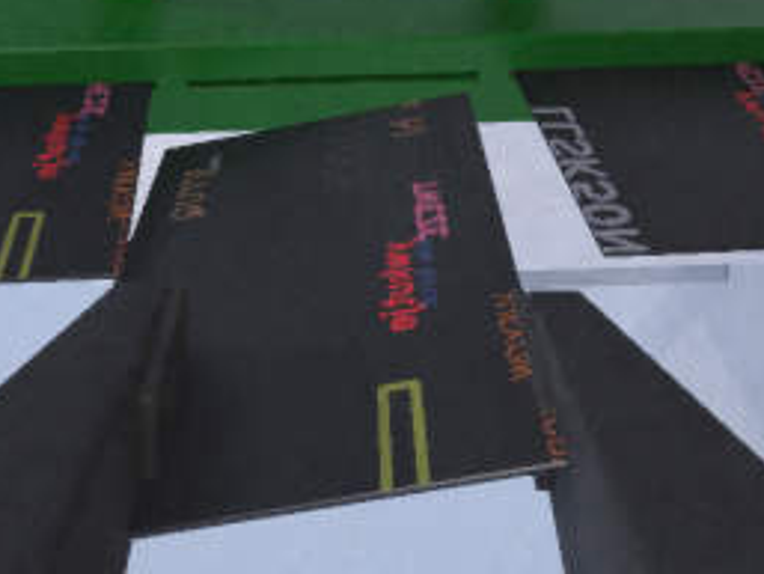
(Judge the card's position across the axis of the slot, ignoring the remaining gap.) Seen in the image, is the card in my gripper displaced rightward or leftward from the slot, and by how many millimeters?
Leftward, 5 mm

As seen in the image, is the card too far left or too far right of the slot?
Too far left

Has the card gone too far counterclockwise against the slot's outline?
Yes

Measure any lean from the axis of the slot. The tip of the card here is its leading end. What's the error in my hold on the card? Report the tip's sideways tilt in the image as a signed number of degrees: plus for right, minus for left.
5°

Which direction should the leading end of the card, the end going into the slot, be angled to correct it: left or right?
left

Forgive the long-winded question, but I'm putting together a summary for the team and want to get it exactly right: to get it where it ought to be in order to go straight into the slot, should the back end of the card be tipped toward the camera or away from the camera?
Away

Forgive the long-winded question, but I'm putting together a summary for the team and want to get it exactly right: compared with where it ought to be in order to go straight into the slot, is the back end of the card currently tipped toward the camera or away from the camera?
Toward

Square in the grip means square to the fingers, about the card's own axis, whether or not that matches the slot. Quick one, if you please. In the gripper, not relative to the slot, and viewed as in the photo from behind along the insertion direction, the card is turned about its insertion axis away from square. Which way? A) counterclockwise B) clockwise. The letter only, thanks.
A

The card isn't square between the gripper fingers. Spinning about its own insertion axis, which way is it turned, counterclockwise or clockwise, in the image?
counterclockwise

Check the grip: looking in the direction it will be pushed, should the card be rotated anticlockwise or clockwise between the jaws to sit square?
It should be rotated clockwise between the jaws.
